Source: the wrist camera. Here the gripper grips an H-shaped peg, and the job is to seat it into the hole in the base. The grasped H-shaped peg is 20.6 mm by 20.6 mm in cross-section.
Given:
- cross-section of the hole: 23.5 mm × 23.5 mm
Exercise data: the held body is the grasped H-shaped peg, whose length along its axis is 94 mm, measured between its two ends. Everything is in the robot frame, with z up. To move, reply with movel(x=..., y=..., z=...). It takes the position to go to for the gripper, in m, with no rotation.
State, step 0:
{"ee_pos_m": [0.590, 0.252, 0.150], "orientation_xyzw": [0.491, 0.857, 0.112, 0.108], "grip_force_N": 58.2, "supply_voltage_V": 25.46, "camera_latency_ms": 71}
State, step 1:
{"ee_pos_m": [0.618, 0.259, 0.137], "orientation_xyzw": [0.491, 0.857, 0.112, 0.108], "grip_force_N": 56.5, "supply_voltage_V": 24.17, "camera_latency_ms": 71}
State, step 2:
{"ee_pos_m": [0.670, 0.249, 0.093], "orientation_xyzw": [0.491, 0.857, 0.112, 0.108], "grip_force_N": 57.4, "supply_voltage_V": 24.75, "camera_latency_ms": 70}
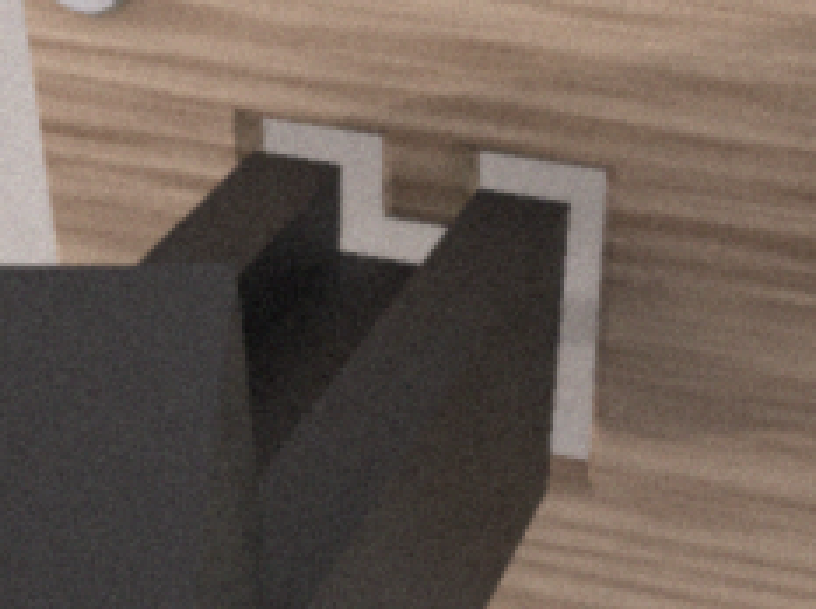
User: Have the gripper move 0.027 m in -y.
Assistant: movel(x=0.670, y=0.222, z=0.093)

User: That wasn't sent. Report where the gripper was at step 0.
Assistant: [0.590, 0.252, 0.150]

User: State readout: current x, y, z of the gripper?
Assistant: [0.670, 0.249, 0.093]
